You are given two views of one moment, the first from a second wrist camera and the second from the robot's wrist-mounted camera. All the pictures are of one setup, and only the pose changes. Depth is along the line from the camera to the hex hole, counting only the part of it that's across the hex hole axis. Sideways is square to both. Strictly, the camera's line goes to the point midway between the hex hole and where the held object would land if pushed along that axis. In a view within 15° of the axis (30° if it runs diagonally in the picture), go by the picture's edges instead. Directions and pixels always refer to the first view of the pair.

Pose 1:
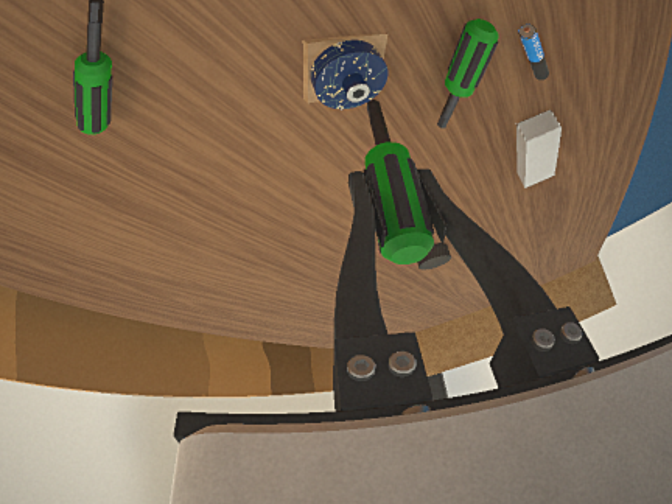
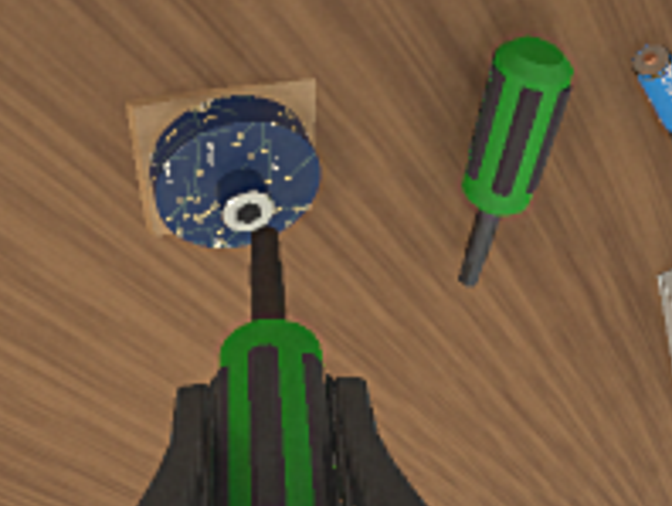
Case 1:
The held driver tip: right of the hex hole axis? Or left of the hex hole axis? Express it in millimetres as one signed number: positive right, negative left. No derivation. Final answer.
3.9

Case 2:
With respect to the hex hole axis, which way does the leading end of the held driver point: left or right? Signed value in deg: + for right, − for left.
6.9

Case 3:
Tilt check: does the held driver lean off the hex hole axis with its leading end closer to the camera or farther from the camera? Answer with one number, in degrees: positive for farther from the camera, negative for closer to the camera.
11.6

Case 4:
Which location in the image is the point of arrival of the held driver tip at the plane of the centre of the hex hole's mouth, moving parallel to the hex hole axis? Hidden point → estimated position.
(360, 79)

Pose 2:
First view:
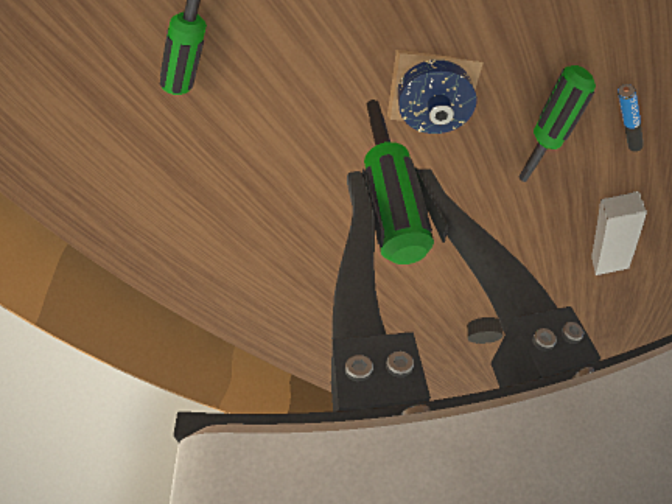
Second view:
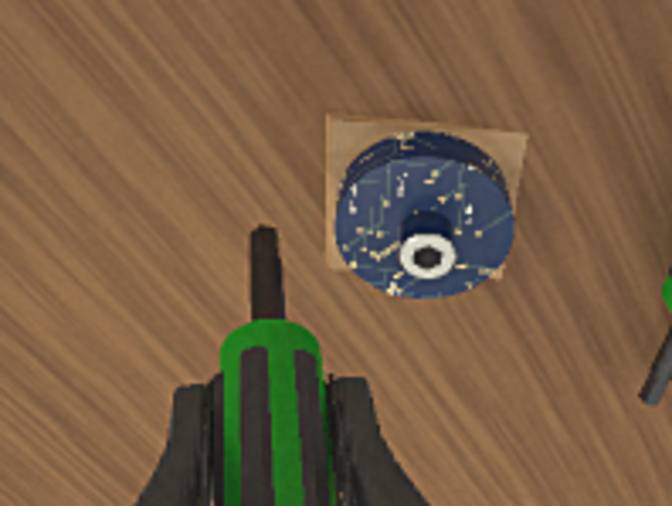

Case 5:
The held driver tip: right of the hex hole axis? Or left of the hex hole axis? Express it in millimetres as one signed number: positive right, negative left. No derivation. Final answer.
-31.0

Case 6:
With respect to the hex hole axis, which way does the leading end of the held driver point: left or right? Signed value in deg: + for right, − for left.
-7.8

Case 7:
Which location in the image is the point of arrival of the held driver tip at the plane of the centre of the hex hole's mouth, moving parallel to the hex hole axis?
(372, 100)

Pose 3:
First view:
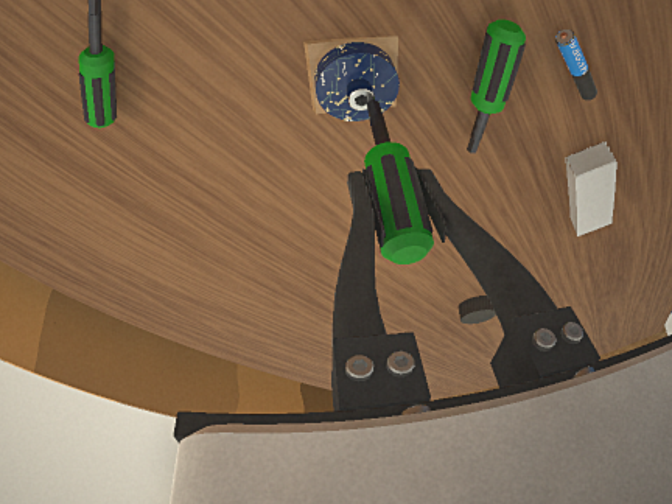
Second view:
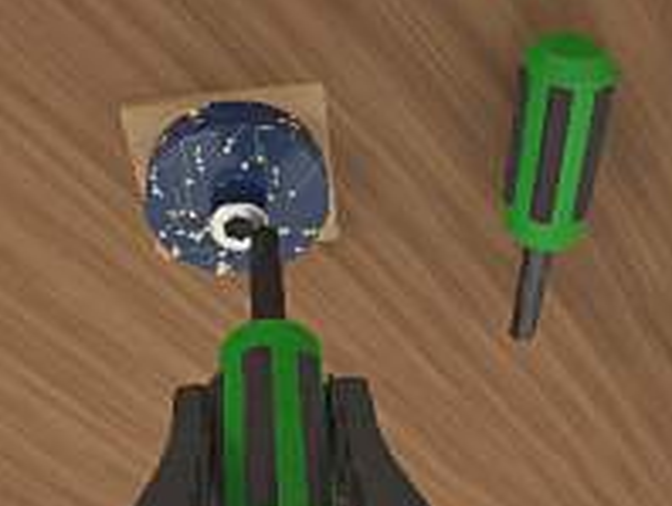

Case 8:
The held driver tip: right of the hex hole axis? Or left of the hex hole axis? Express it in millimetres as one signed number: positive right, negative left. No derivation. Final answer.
4.3

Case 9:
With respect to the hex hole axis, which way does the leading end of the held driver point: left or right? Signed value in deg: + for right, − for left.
0.0

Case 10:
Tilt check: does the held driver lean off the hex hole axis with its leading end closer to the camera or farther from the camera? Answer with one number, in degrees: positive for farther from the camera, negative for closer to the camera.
0.0

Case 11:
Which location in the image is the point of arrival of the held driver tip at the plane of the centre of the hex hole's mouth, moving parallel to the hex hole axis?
(372, 104)

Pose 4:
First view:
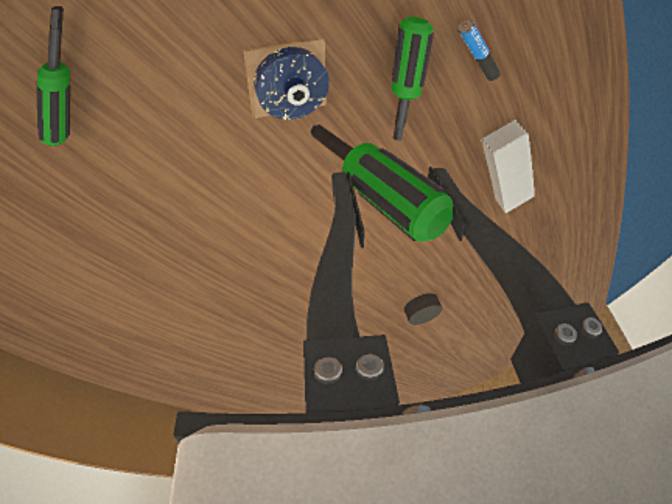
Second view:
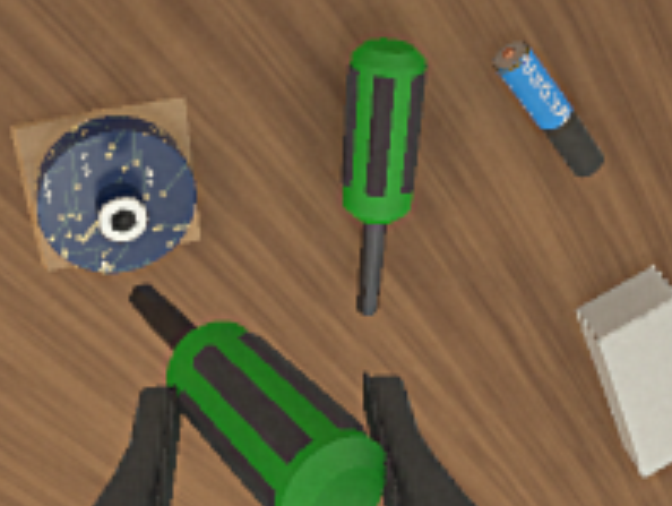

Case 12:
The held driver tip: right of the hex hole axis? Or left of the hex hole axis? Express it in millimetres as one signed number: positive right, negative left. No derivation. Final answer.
-0.8

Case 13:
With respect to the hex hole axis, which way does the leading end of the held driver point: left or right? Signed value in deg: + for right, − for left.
-16.2

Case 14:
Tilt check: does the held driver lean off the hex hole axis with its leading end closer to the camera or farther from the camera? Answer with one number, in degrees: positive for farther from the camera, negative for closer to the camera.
1.6

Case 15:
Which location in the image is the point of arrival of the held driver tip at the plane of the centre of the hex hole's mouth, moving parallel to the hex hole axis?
(298, 98)

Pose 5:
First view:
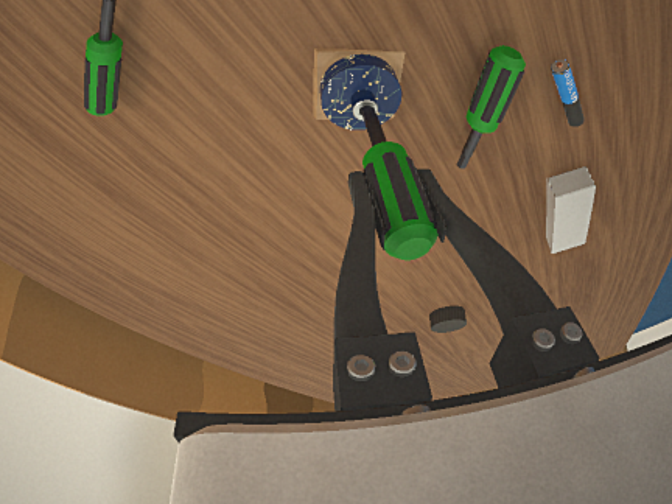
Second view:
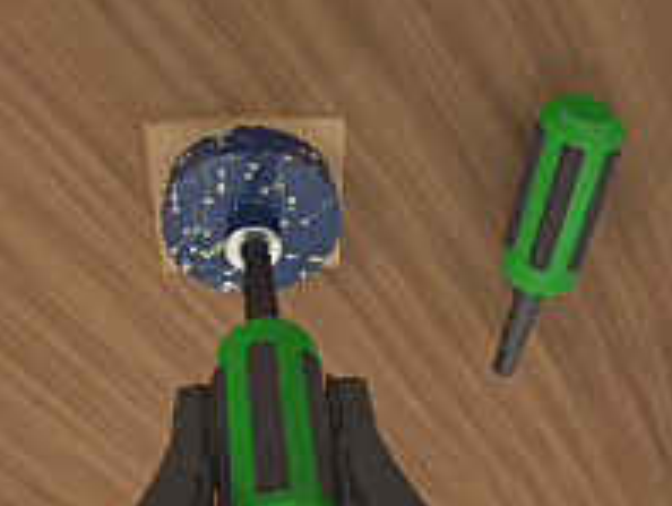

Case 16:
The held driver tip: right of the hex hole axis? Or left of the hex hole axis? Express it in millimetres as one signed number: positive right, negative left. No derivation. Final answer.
1.0

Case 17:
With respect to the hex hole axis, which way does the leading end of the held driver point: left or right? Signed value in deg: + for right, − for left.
-3.3

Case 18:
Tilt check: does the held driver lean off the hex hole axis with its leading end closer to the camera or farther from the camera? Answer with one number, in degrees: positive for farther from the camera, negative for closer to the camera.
4.3

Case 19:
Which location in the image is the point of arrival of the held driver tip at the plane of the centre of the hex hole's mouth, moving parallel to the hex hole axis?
(367, 107)
